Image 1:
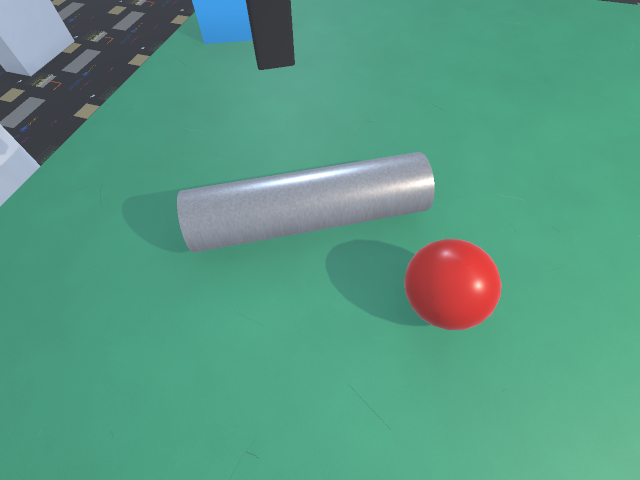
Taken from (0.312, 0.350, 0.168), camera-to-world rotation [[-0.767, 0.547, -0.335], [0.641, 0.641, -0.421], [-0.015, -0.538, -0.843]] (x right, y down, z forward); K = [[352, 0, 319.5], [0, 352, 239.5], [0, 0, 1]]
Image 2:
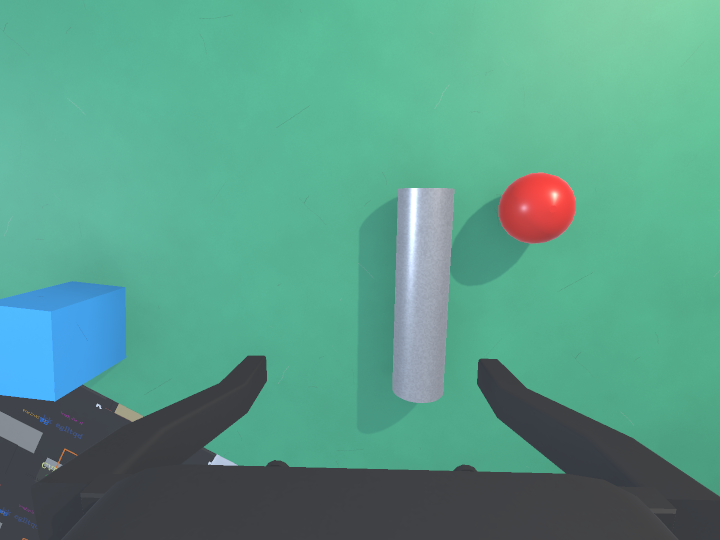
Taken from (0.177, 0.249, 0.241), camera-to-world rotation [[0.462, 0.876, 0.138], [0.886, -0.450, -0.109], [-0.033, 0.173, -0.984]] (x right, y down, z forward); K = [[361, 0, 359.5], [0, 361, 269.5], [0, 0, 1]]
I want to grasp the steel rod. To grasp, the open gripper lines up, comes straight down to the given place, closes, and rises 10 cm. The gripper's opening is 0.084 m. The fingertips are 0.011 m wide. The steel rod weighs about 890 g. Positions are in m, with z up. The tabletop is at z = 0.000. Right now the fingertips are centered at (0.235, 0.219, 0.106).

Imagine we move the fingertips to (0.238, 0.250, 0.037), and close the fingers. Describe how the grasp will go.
The fingers miss it, and close on air.

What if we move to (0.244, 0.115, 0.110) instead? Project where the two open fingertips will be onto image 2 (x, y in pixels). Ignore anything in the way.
(66, 493) and (261, 499)
